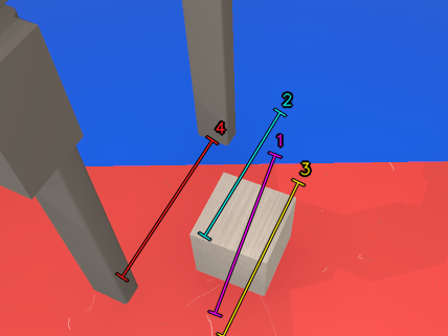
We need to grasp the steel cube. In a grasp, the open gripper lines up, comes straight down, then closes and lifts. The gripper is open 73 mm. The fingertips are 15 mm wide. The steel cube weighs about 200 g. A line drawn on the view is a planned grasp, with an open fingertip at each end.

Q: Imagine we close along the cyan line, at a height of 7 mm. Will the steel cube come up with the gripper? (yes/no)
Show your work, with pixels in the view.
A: Open fingertips: (204, 236) and (280, 112)
Way in: a finger hits the steel cube at (193, 228).
Answer: no
